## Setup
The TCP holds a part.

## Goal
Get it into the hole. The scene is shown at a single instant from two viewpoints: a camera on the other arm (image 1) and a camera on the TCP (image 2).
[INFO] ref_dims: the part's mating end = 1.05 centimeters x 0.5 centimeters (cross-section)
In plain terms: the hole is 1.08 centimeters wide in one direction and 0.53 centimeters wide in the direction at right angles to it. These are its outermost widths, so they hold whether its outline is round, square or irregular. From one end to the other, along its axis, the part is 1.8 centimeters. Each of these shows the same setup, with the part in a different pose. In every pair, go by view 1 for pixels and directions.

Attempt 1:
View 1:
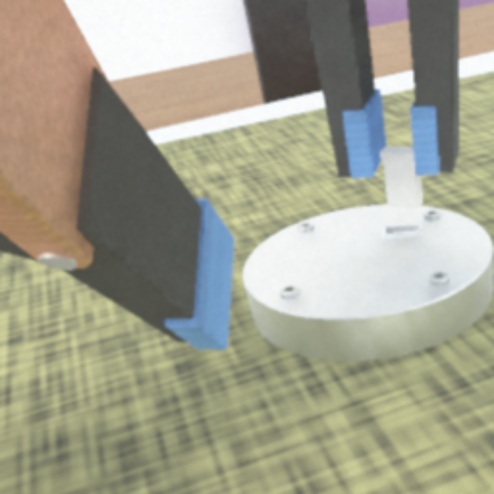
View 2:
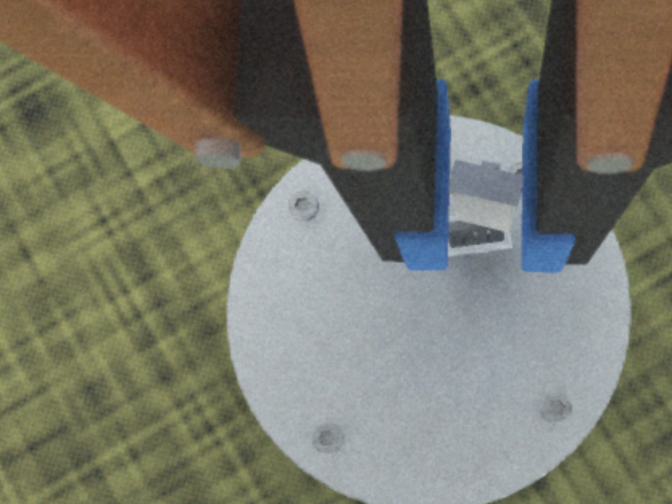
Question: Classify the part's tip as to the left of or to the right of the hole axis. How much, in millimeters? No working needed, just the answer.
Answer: 2.0 mm right

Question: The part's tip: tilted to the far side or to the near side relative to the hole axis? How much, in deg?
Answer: 0°

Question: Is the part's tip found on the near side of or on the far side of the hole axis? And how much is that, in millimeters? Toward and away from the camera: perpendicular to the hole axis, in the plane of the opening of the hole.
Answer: 1.0 mm to the far side

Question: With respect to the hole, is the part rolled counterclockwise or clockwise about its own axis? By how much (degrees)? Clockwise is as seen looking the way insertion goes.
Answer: 22° clockwise
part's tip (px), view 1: (405, 205)
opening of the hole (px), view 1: (401, 228)
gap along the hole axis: 7.4 mm

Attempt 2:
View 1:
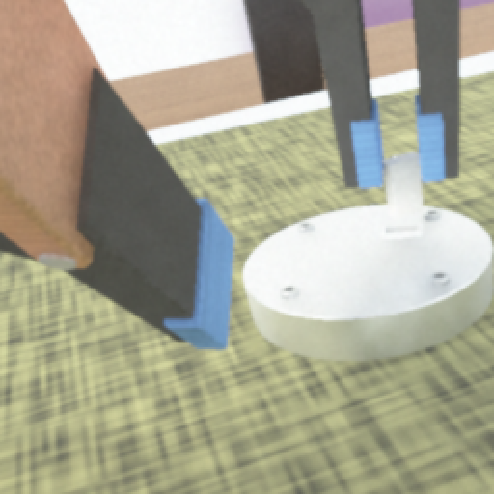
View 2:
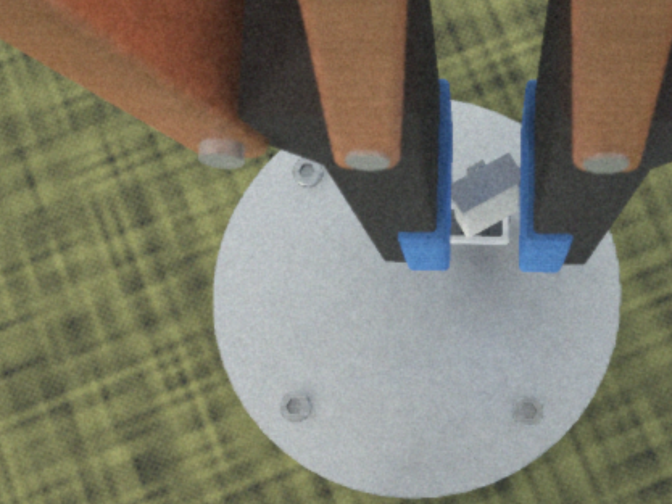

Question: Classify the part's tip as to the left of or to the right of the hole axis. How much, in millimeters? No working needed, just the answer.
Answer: 2.0 mm right

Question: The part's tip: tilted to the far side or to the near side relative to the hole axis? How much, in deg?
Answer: 0°

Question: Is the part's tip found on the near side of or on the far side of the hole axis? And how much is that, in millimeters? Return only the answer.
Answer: 0.1 mm to the far side

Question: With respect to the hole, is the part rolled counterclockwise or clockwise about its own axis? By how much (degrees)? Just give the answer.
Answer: 30° counterclockwise
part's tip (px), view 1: (406, 213)
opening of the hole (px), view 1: (401, 228)
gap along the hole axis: 5.1 mm

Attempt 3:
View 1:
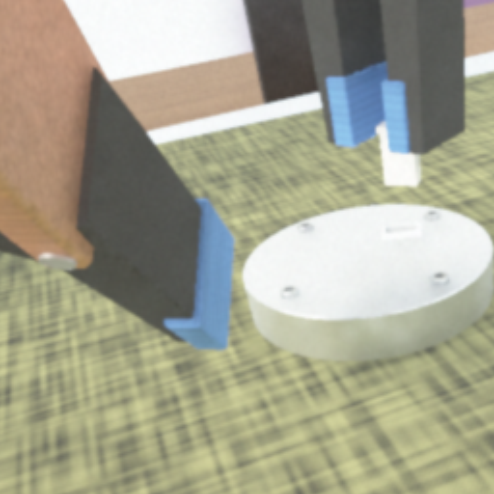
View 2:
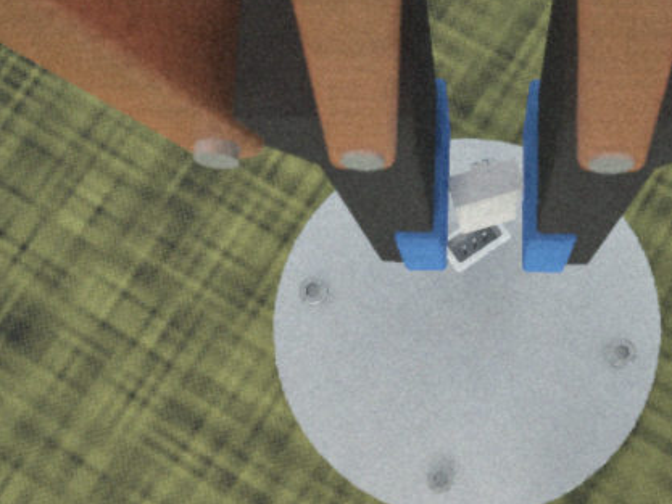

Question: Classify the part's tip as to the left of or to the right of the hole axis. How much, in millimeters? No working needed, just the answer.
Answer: 2.0 mm right

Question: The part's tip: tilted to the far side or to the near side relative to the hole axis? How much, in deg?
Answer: 0°

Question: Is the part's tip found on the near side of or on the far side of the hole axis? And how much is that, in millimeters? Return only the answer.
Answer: 1.0 mm to the near side

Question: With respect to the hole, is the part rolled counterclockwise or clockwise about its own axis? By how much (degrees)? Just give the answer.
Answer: 18° clockwise
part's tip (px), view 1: (403, 183)
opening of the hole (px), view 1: (401, 228)
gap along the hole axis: 15.5 mm
